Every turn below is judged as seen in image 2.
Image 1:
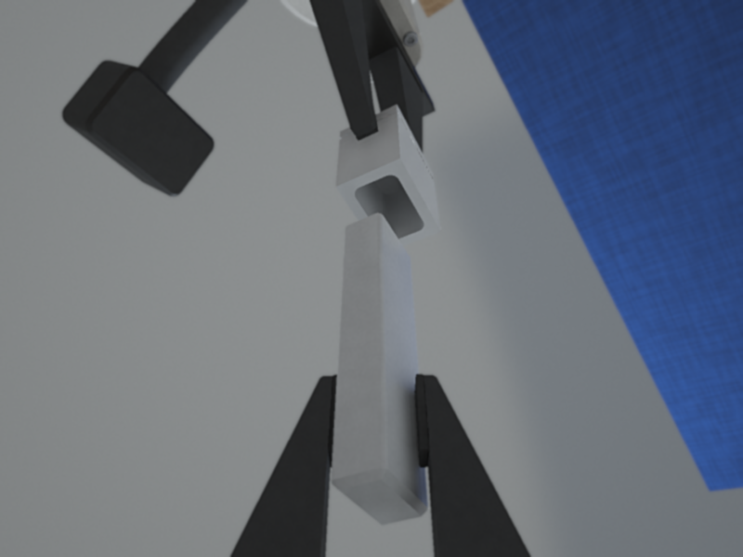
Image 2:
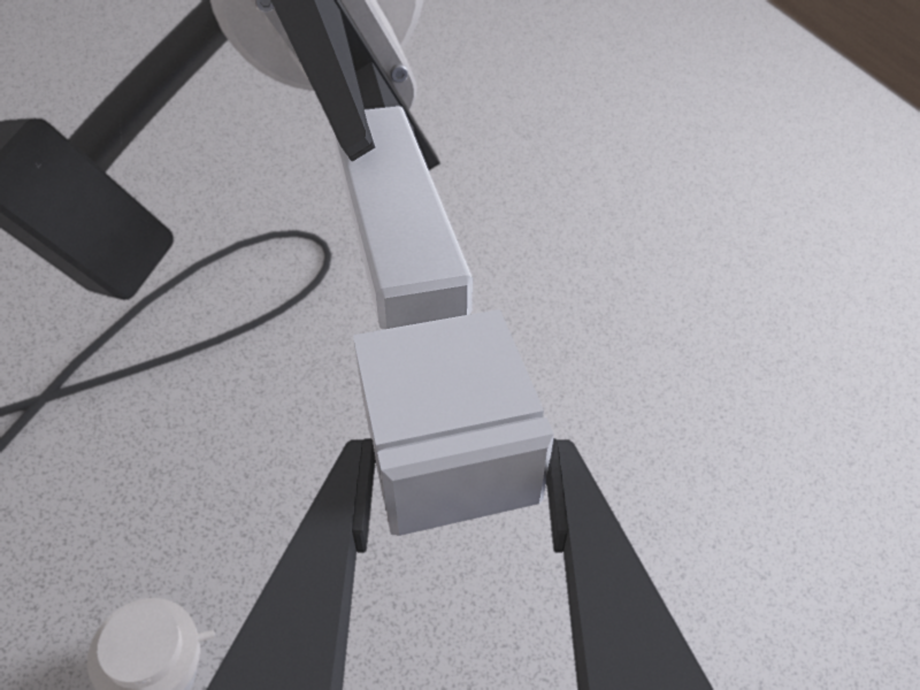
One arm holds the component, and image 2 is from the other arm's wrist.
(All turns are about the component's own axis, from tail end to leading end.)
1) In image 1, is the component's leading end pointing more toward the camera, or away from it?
Away
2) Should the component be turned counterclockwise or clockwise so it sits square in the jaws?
Counterclockwise
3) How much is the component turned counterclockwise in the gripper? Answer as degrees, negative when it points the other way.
-27
